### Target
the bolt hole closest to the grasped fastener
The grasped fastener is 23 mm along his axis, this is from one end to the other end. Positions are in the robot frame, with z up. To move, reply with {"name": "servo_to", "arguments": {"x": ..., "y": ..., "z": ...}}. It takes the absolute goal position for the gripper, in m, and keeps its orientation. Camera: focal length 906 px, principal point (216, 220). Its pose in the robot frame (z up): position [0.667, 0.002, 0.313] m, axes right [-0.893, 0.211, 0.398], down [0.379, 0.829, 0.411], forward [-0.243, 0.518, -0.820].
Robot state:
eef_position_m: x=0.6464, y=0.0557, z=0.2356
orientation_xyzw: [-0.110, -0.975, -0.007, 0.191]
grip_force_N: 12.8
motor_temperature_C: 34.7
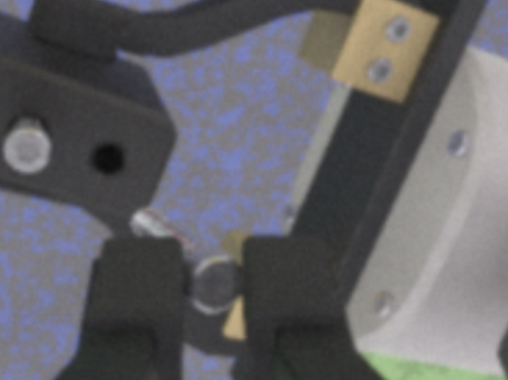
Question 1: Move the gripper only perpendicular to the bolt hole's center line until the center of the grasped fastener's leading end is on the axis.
{"name": "servo_to", "arguments": {"x": 0.6492, "y": 0.0552, "z": 0.2349}}
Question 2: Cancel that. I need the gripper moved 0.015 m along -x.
{"name": "servo_to", "arguments": {"x": 0.6314, "y": 0.0557, "z": 0.2356}}
